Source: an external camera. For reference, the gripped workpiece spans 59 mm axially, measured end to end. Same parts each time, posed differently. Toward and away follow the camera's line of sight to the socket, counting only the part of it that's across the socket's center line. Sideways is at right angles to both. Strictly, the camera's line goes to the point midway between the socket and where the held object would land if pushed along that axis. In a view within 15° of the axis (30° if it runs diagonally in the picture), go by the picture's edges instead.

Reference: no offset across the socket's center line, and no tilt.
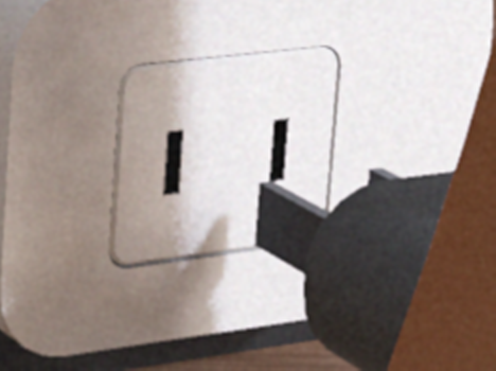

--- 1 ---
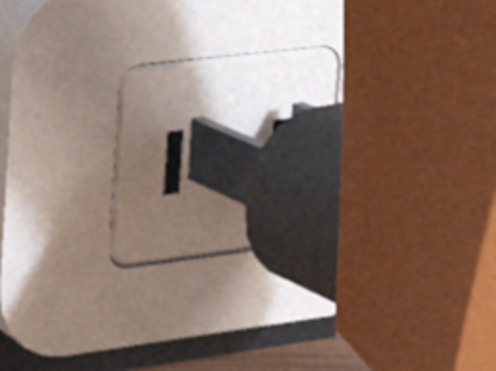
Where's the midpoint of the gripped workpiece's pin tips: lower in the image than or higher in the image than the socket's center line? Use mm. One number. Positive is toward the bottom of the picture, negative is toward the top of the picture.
-2
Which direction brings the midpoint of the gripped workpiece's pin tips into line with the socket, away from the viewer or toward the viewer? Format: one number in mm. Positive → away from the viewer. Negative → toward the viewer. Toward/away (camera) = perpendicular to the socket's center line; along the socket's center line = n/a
1
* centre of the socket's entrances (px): [226, 156]
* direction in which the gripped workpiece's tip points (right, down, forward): [-0.51, -0.20, 0.84]

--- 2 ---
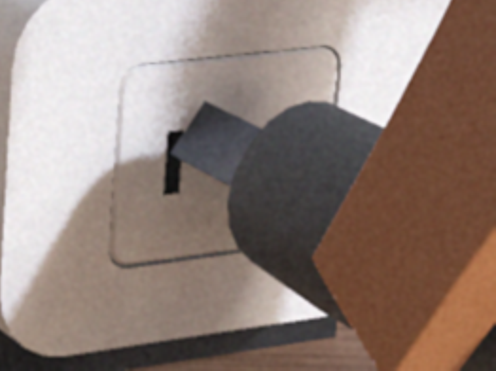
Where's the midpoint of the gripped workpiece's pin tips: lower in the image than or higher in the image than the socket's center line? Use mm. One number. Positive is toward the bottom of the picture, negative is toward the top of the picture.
0
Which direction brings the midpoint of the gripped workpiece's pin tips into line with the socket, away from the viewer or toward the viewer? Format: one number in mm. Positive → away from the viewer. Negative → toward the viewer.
0
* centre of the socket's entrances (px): [226, 156]
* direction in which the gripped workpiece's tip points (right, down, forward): [-0.48, -0.22, 0.85]

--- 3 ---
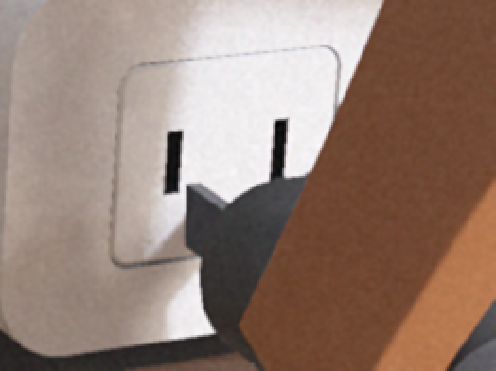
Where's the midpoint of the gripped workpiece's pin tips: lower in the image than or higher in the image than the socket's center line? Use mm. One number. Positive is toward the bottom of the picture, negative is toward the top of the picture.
3
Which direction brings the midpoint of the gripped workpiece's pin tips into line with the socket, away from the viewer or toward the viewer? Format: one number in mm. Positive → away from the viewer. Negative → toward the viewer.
3
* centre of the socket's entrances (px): [226, 156]
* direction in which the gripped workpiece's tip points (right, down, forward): [-0.31, -0.20, 0.93]

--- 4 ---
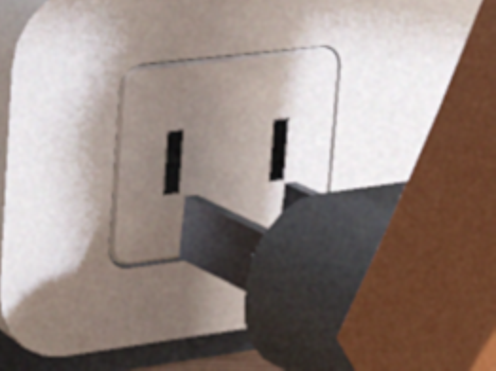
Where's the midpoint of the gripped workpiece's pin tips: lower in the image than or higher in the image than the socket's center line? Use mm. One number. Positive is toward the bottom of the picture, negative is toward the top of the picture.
5
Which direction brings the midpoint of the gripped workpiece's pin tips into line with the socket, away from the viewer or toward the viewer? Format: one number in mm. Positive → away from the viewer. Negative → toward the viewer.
2
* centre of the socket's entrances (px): [226, 156]
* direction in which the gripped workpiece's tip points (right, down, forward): [-0.54, -0.22, 0.81]

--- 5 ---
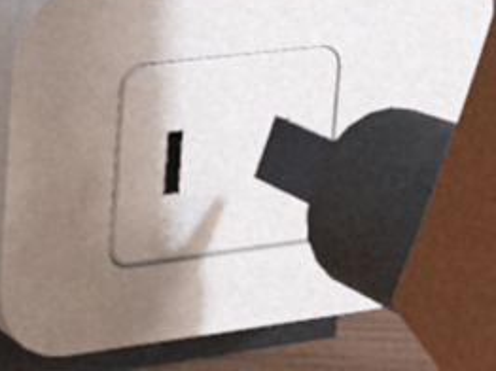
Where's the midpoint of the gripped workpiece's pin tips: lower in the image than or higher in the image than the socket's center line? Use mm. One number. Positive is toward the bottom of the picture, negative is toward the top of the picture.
-4
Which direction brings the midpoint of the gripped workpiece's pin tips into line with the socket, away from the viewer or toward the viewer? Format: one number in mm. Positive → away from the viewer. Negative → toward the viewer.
3
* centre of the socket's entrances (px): [226, 156]
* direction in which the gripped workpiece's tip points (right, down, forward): [-0.43, -0.19, 0.88]

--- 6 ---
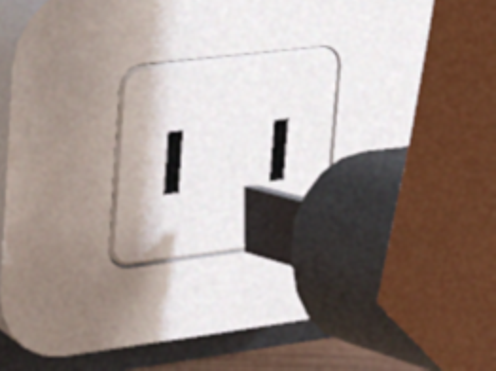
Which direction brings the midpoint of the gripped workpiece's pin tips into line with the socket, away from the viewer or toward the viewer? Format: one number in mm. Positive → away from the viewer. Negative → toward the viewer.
5
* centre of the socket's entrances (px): [226, 156]
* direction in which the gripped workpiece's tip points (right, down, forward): [-0.44, -0.06, 0.90]

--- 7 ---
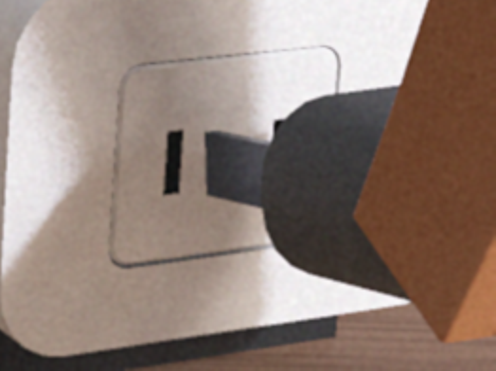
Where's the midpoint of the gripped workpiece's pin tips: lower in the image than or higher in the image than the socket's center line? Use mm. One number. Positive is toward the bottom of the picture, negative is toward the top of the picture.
-2
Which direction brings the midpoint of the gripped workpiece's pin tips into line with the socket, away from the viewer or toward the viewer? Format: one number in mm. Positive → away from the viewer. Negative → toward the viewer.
1
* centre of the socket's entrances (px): [226, 156]
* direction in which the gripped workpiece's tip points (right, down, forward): [-0.50, -0.05, 0.86]
